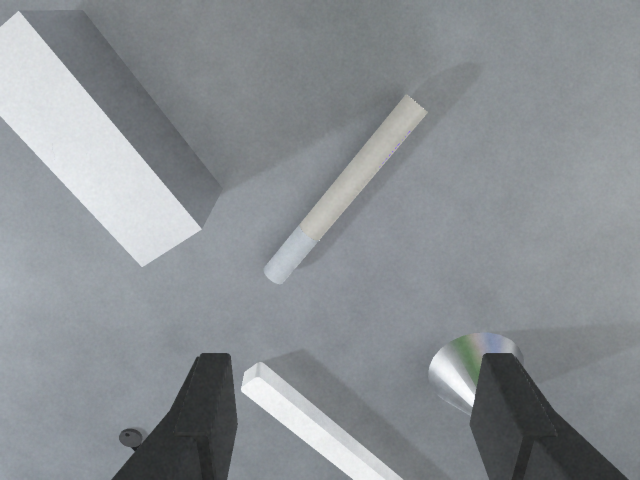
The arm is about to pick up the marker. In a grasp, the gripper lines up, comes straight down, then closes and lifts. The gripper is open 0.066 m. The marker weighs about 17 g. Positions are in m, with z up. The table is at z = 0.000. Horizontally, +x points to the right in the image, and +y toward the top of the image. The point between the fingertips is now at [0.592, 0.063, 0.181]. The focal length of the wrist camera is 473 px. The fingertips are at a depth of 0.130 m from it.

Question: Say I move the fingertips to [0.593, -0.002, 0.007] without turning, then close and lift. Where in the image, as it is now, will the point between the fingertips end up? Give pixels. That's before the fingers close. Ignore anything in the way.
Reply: [335, 273]

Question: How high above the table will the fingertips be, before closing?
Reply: 0.007 m

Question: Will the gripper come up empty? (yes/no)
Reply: yes

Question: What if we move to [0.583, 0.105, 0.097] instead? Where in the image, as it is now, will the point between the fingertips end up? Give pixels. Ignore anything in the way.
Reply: [321, 154]

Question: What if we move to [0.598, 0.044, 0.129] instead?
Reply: [359, 329]

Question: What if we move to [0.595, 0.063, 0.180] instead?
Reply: [366, 389]

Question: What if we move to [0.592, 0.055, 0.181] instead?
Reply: [354, 410]

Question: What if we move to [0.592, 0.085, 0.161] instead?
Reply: [352, 285]

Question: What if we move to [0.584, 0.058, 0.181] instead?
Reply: [323, 403]
